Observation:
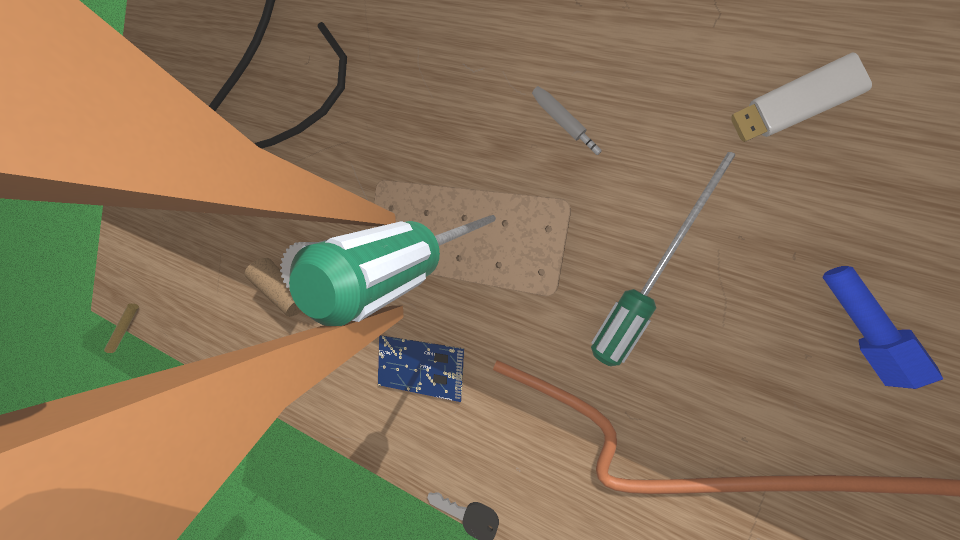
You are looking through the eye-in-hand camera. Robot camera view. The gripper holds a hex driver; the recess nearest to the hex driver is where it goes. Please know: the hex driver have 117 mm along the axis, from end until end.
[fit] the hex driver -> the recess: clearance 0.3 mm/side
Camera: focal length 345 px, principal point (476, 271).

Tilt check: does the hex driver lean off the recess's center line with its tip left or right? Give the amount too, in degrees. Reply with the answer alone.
right, 2°
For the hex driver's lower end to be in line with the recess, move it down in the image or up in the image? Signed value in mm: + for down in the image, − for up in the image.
+0.6
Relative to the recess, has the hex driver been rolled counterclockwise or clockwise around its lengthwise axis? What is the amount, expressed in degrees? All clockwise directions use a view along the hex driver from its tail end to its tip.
Hard to tell from this view: somewhere between 12° clockwise and 27° counterclockwise. I'd look again from closer, or from another side.
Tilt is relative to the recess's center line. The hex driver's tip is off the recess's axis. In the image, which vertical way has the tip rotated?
Up
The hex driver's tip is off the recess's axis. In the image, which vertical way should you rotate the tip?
Down
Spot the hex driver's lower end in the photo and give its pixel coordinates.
(492, 218)
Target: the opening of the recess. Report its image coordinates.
(504, 223)
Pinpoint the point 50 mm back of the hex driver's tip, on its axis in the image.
(452, 234)
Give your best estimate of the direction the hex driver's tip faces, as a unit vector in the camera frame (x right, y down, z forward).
[0.33, -0.26, 0.91]
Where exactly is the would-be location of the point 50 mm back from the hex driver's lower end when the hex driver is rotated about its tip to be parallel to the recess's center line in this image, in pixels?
(456, 207)
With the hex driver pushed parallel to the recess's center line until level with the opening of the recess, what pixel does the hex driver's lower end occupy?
(505, 222)
